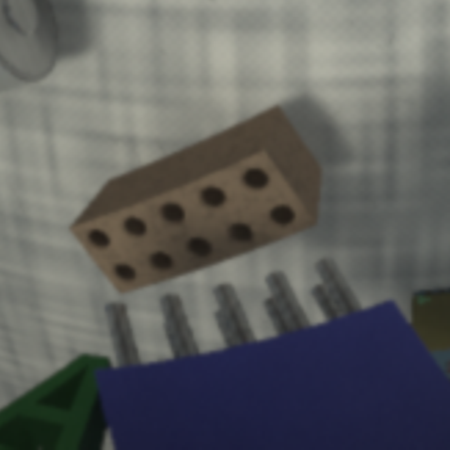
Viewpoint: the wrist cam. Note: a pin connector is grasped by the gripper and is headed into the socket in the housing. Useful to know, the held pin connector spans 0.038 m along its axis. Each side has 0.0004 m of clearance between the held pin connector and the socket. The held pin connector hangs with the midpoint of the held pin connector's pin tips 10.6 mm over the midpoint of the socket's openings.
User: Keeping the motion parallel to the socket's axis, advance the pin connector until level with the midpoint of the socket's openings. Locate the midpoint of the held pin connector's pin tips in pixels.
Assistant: (234, 264)

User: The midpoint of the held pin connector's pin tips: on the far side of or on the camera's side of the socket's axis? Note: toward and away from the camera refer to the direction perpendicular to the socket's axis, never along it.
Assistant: Far side

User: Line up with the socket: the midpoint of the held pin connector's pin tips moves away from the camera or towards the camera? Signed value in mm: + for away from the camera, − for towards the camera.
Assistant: -3.4

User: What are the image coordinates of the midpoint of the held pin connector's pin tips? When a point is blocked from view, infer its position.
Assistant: (223, 301)

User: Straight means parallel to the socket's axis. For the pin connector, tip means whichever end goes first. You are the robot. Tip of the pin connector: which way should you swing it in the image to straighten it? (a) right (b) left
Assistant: a

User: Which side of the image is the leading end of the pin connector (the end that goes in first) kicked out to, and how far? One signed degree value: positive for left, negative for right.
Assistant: 31°

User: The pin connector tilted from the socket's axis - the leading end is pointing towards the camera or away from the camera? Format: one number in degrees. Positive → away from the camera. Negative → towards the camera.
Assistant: -12

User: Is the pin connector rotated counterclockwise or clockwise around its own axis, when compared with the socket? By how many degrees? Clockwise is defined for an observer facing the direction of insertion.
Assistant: 32° clockwise

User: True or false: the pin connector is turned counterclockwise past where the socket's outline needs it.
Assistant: False

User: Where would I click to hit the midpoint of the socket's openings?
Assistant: (186, 231)

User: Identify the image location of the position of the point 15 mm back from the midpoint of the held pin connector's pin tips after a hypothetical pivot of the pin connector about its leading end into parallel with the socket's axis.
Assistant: (203, 363)
